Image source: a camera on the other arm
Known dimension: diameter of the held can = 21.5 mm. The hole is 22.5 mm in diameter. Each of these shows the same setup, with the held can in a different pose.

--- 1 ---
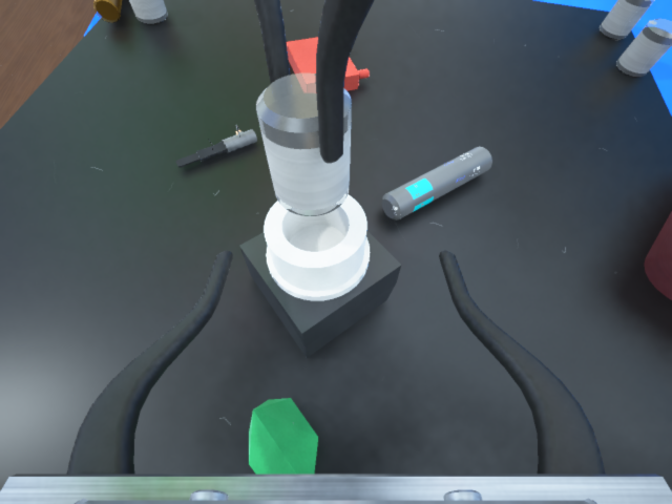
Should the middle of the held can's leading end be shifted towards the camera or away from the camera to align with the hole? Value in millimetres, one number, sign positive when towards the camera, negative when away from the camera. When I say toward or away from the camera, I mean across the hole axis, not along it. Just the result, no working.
0
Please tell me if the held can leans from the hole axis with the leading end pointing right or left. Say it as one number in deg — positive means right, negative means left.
0
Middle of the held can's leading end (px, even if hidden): [312, 192]
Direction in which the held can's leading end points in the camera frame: [0.01, 0.56, 0.83]

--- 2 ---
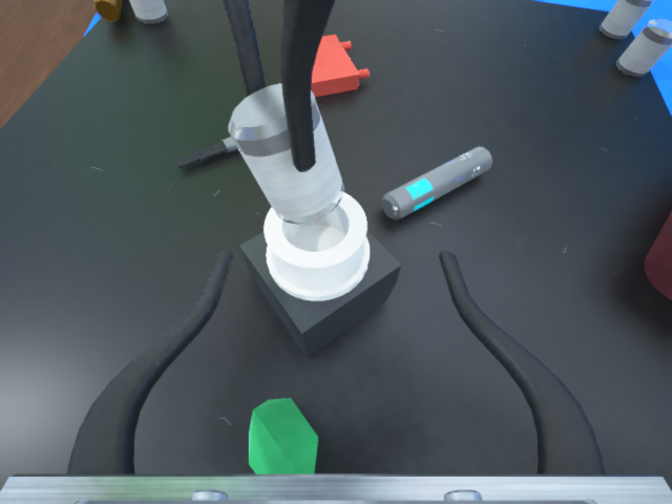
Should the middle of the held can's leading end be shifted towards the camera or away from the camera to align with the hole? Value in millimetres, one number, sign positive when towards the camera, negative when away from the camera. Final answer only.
-2
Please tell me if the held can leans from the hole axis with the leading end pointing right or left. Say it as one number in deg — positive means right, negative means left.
14
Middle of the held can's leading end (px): [310, 201]
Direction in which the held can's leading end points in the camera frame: [0.26, 0.60, 0.76]

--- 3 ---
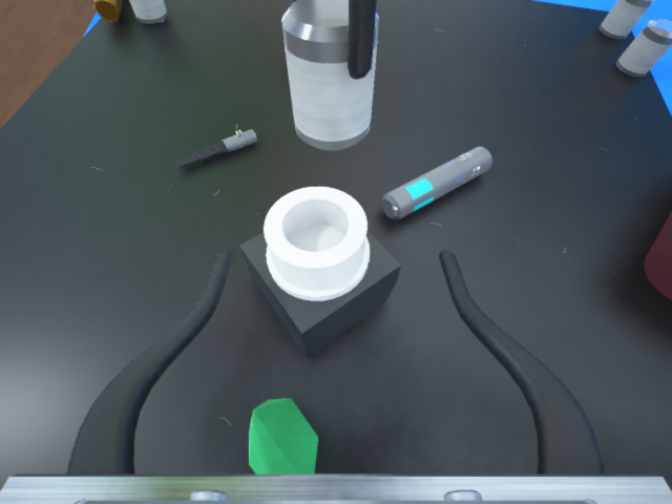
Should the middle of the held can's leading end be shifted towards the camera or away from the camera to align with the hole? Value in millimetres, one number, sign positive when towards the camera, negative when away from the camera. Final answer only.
14
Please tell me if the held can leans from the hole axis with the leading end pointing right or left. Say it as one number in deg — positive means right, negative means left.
0
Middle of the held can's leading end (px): [332, 130]
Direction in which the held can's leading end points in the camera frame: [0.01, 0.56, 0.83]

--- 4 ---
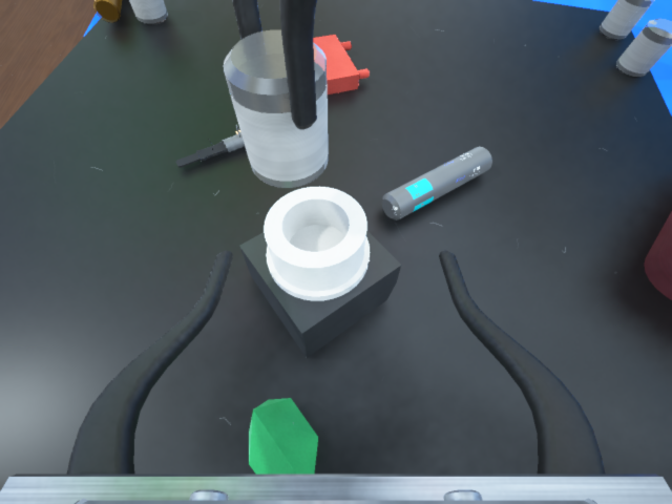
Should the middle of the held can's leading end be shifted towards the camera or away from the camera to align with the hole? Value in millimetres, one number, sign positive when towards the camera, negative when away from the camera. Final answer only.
4
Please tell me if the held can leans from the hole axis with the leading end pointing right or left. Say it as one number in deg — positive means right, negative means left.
-1
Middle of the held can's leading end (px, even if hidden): [290, 163]
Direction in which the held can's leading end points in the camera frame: [-0.01, 0.50, 0.86]

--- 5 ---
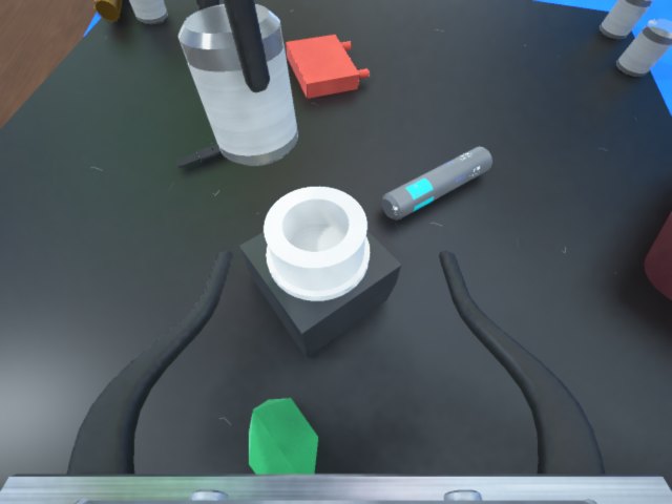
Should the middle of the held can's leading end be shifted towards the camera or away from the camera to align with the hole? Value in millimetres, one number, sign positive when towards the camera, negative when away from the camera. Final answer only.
9
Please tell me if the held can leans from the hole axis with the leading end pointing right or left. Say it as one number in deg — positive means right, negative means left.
2
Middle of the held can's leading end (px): [260, 146]
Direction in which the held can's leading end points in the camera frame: [0.05, 0.62, 0.78]
